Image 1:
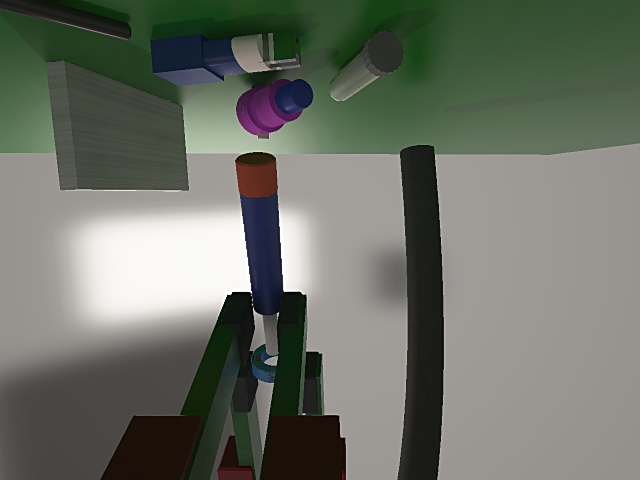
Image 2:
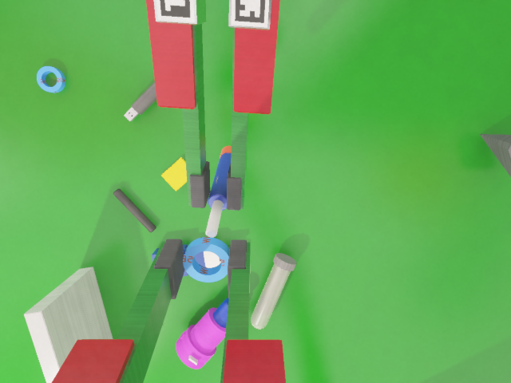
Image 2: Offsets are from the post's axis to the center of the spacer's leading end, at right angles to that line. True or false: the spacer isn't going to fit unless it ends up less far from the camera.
True

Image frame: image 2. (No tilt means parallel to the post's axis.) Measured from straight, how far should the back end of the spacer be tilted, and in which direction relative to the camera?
11°, away from the camera

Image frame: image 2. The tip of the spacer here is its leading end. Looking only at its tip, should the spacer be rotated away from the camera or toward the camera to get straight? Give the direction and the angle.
Toward the camera, 11°

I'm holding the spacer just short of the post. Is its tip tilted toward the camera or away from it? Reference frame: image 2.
Away from the camera.

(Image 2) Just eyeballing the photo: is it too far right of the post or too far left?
It's too far right.
